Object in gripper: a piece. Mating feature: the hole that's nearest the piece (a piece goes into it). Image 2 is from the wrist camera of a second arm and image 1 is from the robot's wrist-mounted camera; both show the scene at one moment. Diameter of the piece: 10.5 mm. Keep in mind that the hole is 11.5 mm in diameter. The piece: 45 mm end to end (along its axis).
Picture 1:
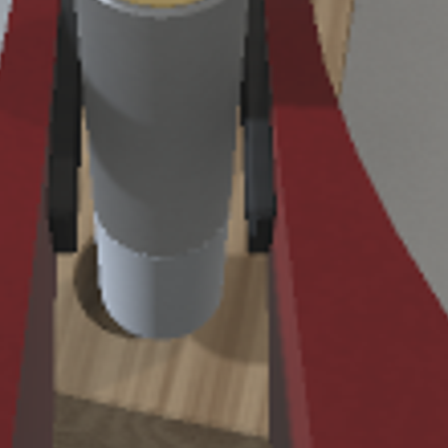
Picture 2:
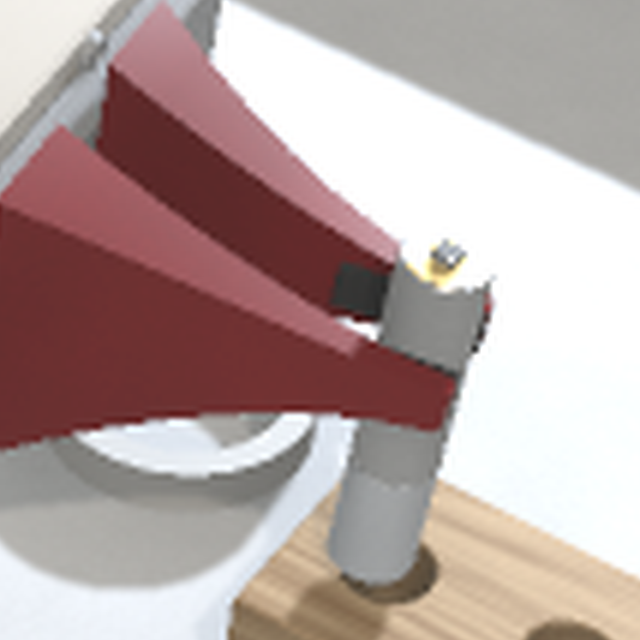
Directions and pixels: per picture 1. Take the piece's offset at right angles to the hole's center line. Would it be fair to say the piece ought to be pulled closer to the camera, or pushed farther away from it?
pushed
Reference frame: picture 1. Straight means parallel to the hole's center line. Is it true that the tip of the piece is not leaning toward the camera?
No
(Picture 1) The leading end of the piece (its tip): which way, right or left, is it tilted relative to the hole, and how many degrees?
Right, 4°
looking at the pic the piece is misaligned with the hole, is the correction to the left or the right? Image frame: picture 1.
to the left
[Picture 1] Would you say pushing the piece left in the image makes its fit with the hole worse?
No
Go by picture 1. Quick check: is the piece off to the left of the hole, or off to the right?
It's off to the right.
